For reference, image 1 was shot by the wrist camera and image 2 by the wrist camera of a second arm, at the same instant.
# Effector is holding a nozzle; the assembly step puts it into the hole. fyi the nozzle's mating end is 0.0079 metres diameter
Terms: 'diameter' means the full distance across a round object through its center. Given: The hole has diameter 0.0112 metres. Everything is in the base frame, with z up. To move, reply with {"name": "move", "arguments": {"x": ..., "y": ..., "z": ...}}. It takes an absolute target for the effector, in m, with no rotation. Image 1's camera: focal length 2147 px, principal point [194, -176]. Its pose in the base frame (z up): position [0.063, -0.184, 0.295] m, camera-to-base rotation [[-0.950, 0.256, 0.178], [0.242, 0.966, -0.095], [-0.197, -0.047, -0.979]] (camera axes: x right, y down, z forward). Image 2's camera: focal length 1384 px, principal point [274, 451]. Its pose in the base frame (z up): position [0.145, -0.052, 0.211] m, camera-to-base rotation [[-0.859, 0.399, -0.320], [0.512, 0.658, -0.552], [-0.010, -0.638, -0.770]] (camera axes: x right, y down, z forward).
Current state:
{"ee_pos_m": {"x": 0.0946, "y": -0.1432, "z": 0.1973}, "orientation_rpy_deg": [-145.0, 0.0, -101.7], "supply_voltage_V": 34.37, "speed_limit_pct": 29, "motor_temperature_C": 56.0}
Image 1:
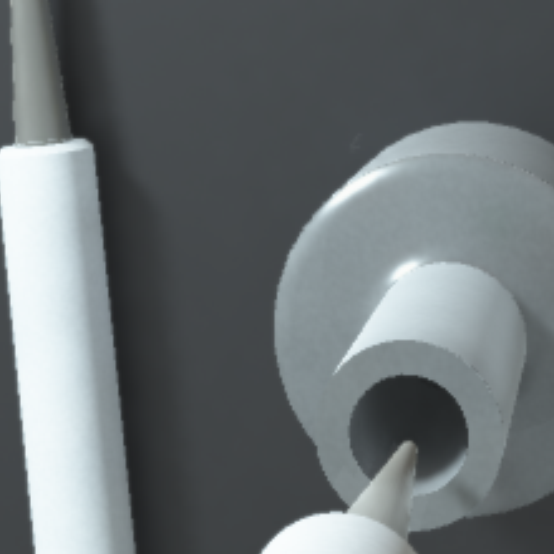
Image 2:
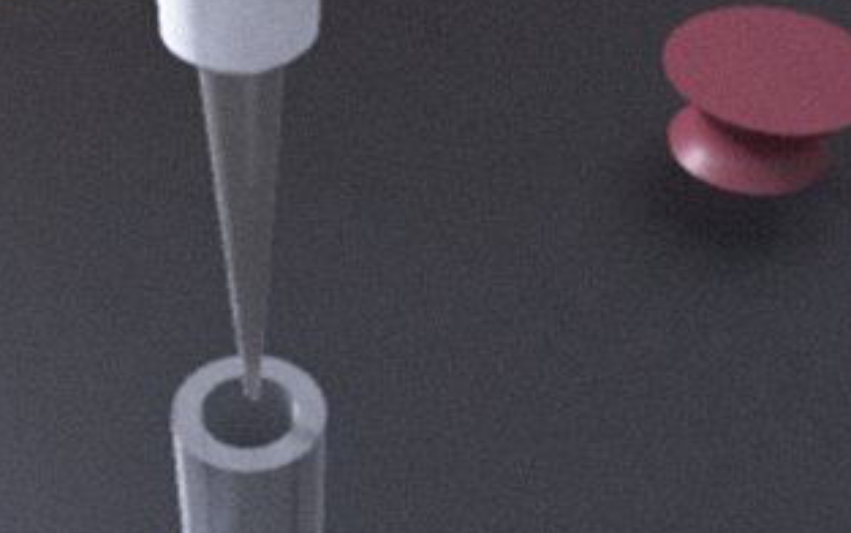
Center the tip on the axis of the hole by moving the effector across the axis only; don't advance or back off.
{"name": "move", "arguments": {"x": 0.0948, "y": -0.1439, "z": 0.1973}}
